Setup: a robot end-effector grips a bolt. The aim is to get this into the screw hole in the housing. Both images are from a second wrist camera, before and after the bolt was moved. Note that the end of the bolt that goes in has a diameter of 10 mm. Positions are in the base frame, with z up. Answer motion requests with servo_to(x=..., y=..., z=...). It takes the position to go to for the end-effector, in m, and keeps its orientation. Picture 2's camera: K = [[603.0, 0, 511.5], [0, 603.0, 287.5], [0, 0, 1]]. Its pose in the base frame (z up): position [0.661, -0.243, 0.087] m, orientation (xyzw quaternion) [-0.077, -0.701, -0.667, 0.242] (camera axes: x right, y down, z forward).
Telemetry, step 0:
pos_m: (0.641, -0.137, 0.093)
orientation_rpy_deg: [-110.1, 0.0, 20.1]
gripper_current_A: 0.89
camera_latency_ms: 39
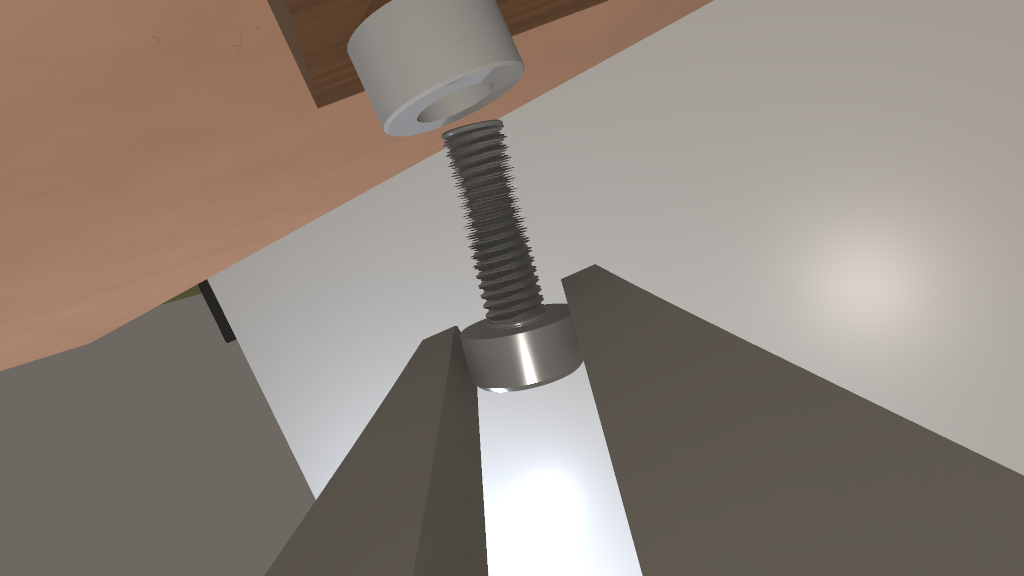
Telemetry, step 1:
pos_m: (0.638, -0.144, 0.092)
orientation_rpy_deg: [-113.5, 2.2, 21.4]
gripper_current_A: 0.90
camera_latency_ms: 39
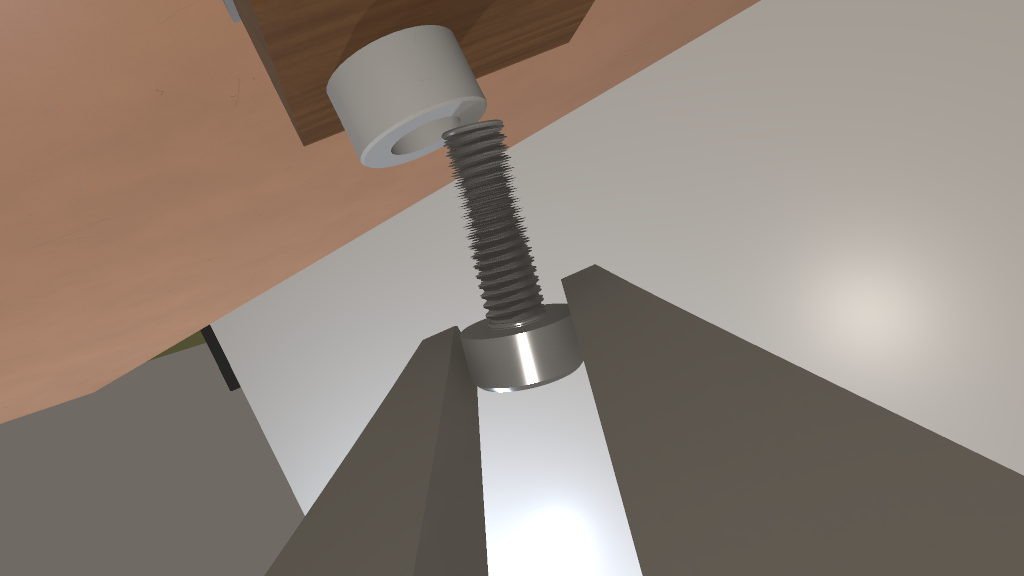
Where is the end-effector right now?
(0.638, -0.144, 0.092)
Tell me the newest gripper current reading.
0.90 A
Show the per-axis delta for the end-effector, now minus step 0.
(-0.003, -0.007, -0.001)
